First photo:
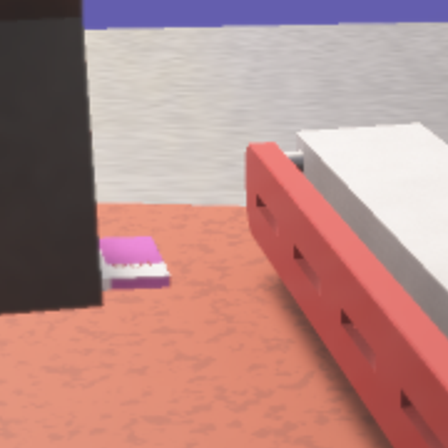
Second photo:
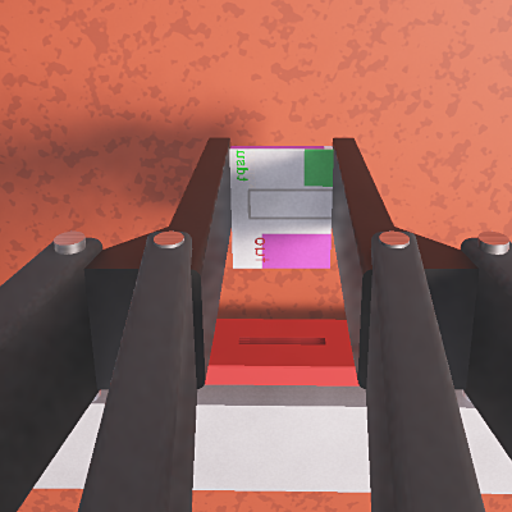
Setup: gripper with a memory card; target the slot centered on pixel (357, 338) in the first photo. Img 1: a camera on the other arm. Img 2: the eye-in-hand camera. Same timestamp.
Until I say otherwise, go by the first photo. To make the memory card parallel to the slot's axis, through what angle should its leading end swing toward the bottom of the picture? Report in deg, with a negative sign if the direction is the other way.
-2
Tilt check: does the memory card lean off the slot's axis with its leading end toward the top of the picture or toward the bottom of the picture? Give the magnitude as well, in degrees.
2 degrees down
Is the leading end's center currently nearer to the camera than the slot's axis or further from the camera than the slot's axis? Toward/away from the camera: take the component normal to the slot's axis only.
nearer
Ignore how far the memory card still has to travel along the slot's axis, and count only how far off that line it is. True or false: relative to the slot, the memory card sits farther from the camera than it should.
False
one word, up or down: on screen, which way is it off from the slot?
up
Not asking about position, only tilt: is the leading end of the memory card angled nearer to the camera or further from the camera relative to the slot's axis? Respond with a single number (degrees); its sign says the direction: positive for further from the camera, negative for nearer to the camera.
1
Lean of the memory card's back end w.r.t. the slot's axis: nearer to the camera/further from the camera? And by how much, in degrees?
1 degree nearer
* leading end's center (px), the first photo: (160, 261)
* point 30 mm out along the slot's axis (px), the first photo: (192, 353)
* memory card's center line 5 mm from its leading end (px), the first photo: (131, 262)
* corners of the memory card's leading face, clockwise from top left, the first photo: (151, 236), (170, 275), (170, 287), (152, 247)
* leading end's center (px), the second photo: (281, 266)
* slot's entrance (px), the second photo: (282, 340)
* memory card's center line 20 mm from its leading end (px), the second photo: (281, 194)
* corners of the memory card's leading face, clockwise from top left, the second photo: (233, 264), (329, 264), (329, 268), (233, 268)
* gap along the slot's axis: 35 mm
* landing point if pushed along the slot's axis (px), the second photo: (281, 381)
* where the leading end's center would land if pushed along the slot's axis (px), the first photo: (357, 245)
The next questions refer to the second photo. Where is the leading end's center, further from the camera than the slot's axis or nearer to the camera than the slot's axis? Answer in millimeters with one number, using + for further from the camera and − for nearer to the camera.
-17
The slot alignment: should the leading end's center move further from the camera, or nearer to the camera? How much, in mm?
17 mm further
